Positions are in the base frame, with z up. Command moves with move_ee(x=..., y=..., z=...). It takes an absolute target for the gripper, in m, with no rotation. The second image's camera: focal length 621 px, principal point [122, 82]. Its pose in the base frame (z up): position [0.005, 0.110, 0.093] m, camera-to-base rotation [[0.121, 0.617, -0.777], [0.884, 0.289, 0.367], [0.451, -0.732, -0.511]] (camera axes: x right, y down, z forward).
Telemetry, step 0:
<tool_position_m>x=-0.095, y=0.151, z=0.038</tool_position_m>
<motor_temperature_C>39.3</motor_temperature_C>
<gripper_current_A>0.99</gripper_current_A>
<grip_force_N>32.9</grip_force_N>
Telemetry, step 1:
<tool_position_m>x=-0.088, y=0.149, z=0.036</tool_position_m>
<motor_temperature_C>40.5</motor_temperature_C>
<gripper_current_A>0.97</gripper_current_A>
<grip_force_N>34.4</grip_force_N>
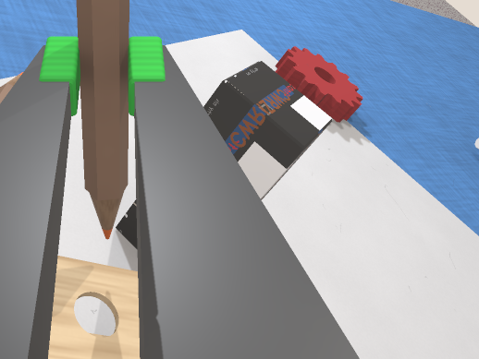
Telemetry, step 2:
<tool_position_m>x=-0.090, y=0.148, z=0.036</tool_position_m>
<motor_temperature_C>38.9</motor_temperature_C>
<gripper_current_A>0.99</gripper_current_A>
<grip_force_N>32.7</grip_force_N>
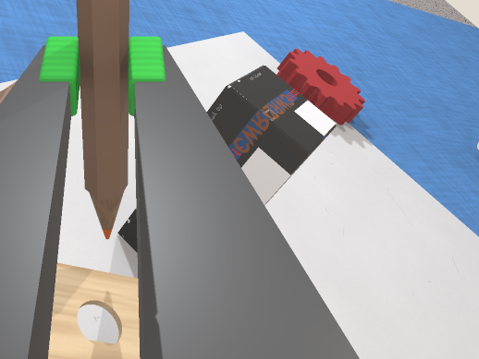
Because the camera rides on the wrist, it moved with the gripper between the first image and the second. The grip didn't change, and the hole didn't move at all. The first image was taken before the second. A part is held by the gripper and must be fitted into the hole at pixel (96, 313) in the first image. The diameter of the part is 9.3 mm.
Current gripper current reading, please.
0.99 A

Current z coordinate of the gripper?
0.036
